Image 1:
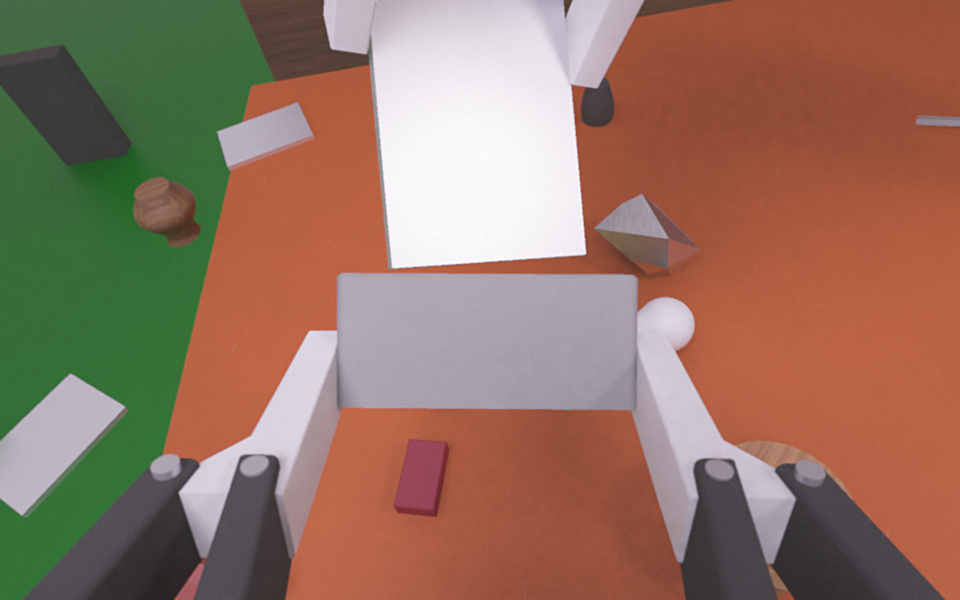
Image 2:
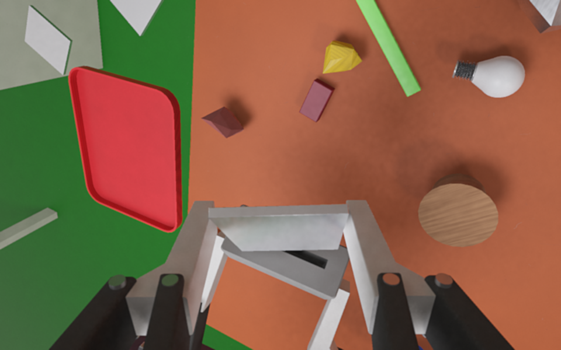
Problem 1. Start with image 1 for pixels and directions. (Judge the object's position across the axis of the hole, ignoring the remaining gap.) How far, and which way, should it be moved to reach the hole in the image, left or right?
4.6 mm left
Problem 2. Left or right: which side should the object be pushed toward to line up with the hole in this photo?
left
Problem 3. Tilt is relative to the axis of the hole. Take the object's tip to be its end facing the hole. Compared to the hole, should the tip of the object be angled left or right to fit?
Left.
